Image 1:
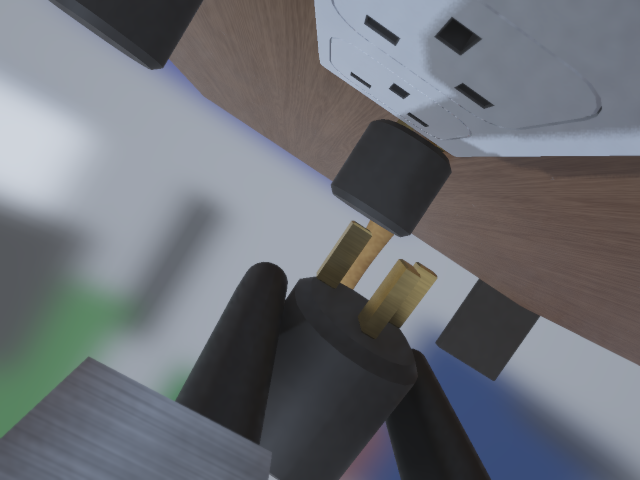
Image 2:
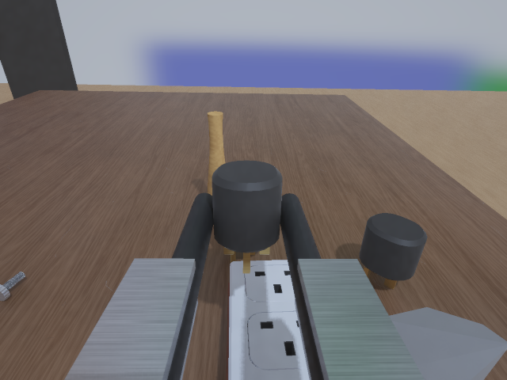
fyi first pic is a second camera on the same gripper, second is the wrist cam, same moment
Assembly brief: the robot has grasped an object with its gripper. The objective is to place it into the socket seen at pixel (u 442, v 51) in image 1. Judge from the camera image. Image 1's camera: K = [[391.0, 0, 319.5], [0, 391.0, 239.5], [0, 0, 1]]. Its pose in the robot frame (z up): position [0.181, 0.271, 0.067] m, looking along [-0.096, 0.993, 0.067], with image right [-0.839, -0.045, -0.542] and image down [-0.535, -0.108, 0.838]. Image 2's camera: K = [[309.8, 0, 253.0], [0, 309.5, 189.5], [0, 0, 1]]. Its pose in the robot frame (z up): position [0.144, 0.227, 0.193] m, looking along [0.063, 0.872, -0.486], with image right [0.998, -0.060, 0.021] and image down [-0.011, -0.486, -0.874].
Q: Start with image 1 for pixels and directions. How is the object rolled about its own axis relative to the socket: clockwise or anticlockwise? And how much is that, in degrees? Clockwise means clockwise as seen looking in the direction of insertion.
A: 3° clockwise

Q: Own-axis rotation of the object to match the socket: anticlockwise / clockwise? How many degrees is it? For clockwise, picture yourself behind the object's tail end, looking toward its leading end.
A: 3° anticlockwise

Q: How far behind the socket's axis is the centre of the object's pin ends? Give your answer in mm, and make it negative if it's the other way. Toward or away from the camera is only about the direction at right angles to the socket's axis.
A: 28

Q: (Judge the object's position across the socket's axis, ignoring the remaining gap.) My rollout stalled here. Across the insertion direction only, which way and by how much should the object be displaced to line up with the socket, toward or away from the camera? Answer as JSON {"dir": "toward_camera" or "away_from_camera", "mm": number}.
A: {"dir": "toward_camera", "mm": 28}
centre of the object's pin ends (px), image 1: [403, 257]
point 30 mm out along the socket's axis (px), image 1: [344, 198]
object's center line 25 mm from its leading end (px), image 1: [348, 334]
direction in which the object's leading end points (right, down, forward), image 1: [0.54, -0.82, -0.19]
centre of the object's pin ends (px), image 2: [246, 262]
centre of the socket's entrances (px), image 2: [287, 337]
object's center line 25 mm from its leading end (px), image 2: [246, 225]
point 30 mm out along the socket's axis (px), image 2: [290, 295]
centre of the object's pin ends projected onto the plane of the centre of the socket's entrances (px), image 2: [246, 308]
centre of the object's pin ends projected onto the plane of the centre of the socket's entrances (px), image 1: [492, 134]
